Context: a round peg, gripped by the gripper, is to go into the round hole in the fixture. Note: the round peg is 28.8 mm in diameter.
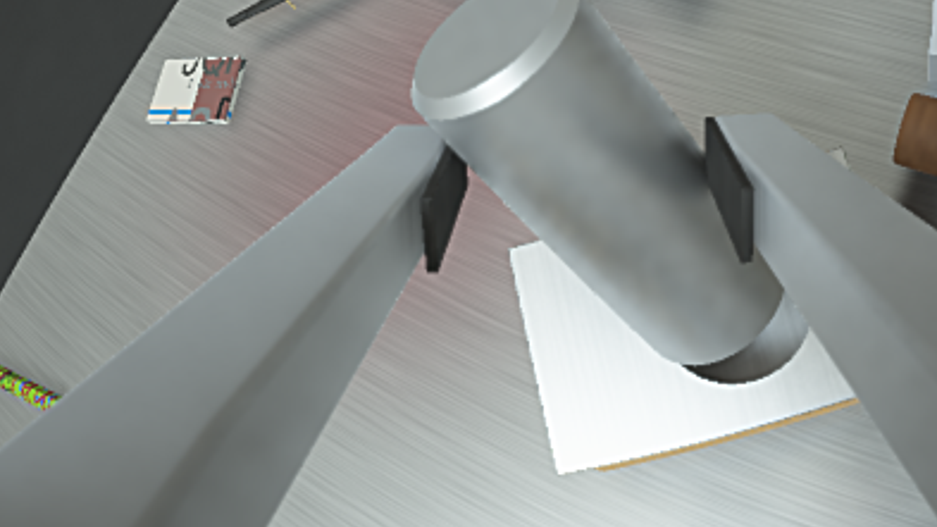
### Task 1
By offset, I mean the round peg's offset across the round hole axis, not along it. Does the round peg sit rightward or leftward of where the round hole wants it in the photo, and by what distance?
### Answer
Leftward, 2.3 mm
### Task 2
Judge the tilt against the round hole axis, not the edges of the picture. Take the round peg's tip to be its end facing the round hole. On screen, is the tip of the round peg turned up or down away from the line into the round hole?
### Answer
down
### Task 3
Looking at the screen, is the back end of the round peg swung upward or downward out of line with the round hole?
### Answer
upward
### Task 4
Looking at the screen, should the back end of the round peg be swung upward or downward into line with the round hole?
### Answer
downward
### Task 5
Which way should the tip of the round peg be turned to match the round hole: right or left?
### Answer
Left
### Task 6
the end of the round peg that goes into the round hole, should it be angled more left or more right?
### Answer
left
